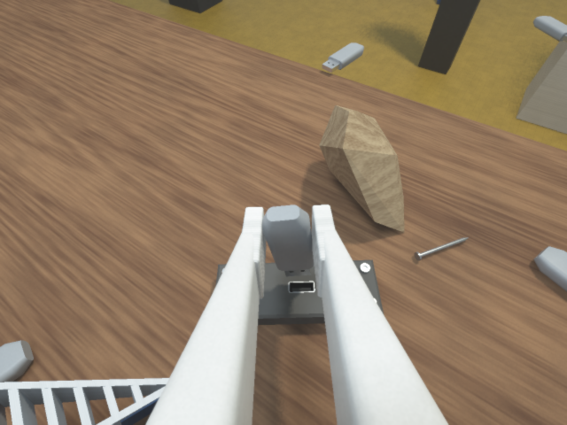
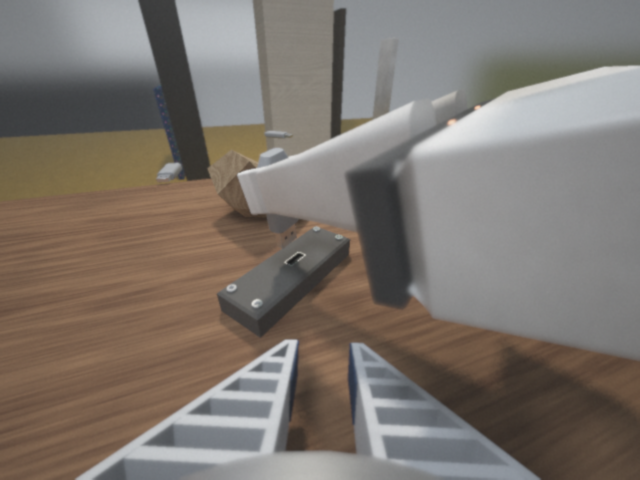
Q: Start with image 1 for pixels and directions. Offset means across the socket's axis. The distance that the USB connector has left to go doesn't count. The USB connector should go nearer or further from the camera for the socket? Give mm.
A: Nearer, 4 mm.

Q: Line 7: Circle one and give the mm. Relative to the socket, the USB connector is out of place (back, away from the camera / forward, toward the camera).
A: Back, away from the camera, 4 mm

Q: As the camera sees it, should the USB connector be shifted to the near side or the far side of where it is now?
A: the near side

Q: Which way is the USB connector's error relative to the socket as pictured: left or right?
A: Left

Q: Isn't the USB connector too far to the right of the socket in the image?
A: No

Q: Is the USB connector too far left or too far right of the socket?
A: left

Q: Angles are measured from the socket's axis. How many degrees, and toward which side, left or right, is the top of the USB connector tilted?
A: 6 degrees, left

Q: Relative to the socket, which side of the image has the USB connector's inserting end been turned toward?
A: Right

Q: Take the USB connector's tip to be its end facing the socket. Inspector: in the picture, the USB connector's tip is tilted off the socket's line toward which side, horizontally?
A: Right
